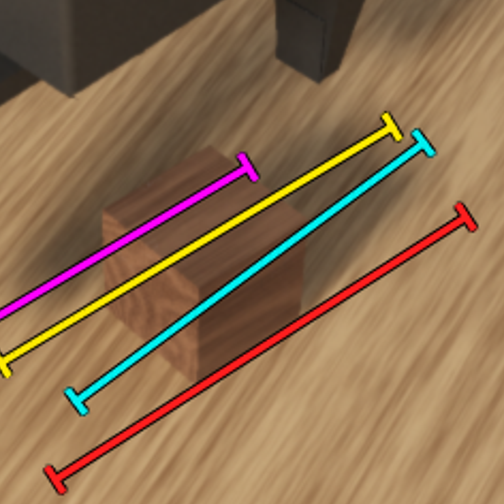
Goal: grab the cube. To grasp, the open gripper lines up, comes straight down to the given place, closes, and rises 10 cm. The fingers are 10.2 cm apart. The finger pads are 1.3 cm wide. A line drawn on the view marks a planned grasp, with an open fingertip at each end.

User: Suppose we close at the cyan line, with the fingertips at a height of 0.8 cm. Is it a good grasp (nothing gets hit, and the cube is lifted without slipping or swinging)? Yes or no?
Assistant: Yes
